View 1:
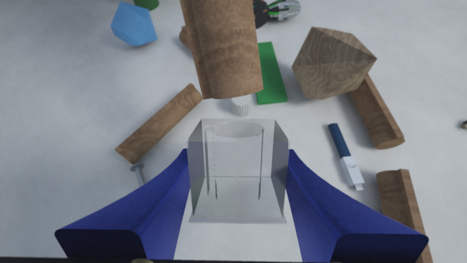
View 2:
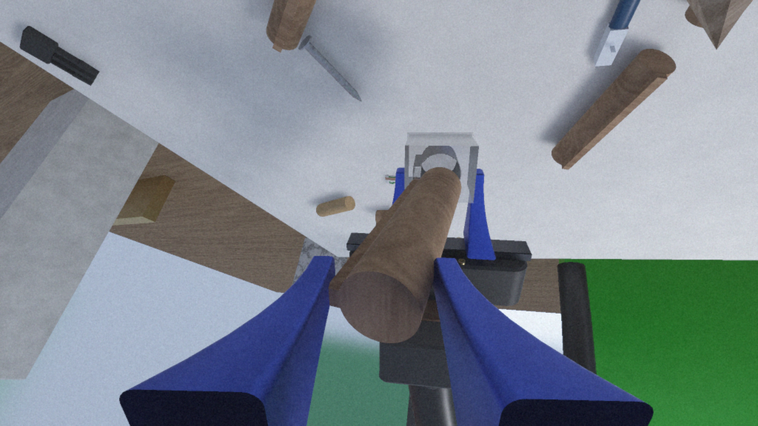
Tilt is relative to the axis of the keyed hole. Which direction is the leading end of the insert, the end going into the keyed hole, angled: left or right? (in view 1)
right

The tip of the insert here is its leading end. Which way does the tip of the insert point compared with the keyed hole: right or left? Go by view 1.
Right

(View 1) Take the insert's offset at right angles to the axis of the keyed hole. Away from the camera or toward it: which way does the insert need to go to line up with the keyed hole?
away
